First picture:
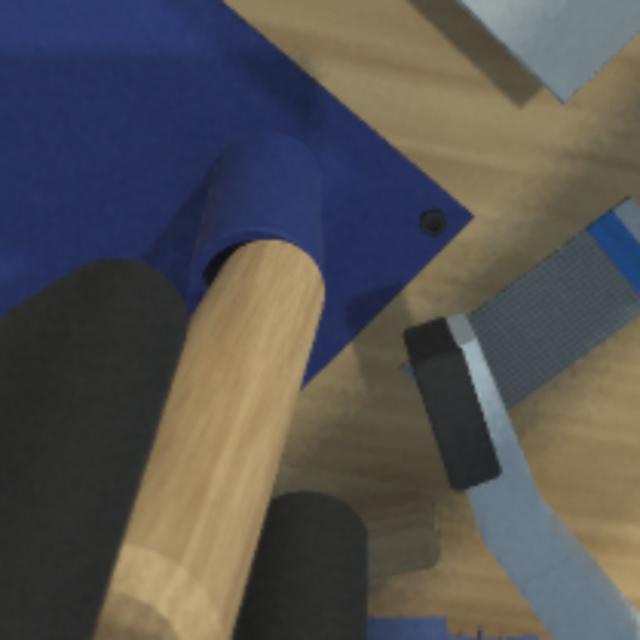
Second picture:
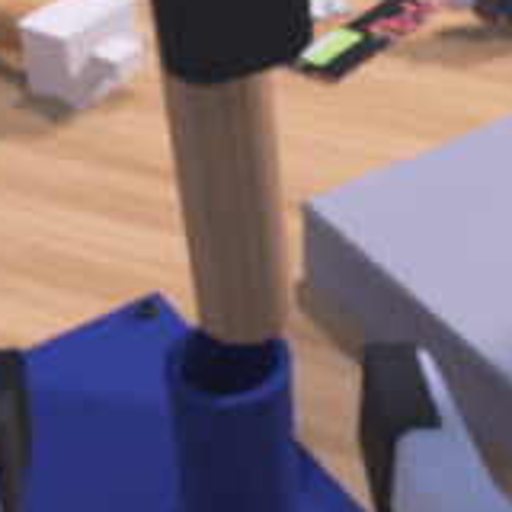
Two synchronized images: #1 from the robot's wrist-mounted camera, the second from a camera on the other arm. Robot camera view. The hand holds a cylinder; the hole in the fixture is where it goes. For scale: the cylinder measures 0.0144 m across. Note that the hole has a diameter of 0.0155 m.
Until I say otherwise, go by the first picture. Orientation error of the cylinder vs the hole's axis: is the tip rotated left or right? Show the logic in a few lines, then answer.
Tip at (272, 287)
50 mm back along its center line: (188, 478)
If it were straight, that would be at (251, 559)
The difference has a component of 69.8 px left
At about 11.5 px/mm, that's 69.8 / 11.5 = 6.1 mm
Its tail end leans asin(6.1 / 50) = 7° that way, so its tip points right
=> right

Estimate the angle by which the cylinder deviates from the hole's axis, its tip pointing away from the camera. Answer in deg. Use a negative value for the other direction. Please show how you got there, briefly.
Tip at (272, 287)
50 mm back along its center line: (188, 478)
If it were straight, that would be at (251, 559)
The difference has a component of 70.5 px towards the camera
At about 9.53 px/mm, that's 70.5 / 9.53 = 7.4 mm
Its tail end leans asin(7.4 / 50) = 9° that way, so its tip points away from the camera
=> 9

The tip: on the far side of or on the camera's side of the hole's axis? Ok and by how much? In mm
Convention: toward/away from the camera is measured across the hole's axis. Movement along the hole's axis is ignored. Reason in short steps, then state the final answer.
The first picture: tip at (272, 287), hole at (255, 291)
The second picture: tip at (248, 324), hole at (227, 358)
Let g be the gap along the axis, d the offset away from the first picture's camera, and s the offset to the right in the first picture
s ≈ 2.4 mm
In the first picture it looks -0.7 mm out along the axis: 0.48 g + 0.88 d - 0.01 s = -0.7
In the second picture it looks 4.6 mm out along the axis: 0.72 g - 0.63 d - 0.29 s = 4.6
Solving: g = 4.5 mm, d = -3.2 mm
=> camera's side, 3.2 mm

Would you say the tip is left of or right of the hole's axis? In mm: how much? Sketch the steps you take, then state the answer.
Tip at (272, 287), hole at (255, 291)
Gap along the axis ≈ 4.5 mm
Pushed straight in, it lands at (274, 271)
Its miss has a component of 17.1 px right
Scale that way ≈ 7.19 px/mm
Offset = 17.1 / 7.19 = 2.4 mm
=> right, 2.4 mm
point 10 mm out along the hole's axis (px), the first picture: (250, 328)
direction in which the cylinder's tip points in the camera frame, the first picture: [0.04, -0.14, 0.99]
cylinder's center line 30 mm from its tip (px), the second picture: (223, 134)
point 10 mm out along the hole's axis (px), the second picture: (222, 307)
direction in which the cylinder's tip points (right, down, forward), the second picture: [0.11, 0.86, 0.49]
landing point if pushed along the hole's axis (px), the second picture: (250, 347)

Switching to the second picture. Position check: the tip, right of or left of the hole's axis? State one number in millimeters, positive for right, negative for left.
3.5

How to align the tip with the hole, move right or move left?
left

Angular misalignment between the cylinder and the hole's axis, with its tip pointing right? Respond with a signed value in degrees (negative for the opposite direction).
3

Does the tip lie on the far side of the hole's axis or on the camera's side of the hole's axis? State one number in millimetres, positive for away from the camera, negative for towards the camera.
2.0

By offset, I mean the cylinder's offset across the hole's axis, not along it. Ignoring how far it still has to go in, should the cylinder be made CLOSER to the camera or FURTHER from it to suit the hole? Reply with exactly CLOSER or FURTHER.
CLOSER
